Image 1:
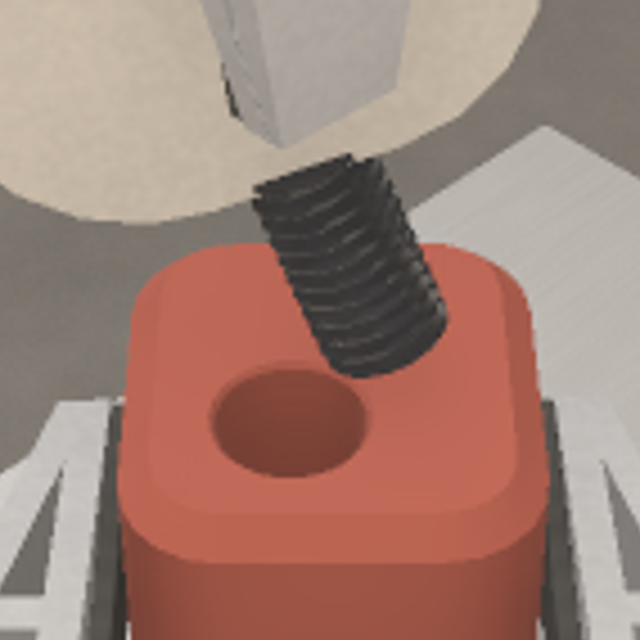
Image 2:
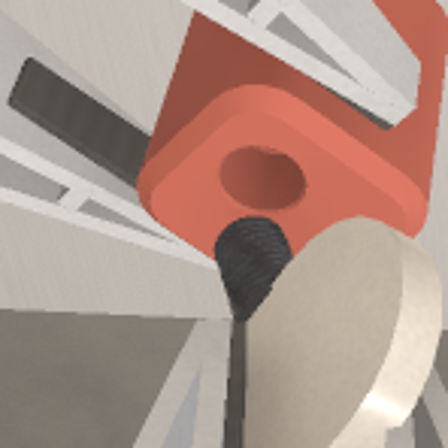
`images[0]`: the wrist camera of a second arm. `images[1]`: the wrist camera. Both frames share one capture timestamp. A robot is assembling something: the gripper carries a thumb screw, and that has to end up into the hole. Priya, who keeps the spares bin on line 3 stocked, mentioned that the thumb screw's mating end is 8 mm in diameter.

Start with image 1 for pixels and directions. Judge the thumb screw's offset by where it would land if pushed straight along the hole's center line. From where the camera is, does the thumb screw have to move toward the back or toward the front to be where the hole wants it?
front

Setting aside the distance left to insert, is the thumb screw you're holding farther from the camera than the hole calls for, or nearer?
Farther

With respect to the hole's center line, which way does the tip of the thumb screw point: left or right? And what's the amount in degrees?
Right, 21°

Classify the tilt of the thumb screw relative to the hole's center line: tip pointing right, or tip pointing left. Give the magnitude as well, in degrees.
Right, 21°

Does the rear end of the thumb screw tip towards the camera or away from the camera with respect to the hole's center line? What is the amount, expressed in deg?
Away, 9°

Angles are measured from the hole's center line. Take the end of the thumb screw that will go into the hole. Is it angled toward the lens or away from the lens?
Toward the lens
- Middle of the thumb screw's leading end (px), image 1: (388, 338)
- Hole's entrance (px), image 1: (291, 417)
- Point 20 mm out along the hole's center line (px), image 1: (284, 148)
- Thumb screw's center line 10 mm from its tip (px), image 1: (325, 201)
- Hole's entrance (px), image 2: (260, 181)
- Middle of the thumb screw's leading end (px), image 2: (250, 245)
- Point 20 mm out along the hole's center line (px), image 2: (226, 319)
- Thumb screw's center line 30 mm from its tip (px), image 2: (310, 424)
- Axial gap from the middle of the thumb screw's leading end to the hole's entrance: 2.9 mm
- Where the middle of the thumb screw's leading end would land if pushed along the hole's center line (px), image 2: (254, 227)
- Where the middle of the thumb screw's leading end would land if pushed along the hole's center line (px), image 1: (387, 374)
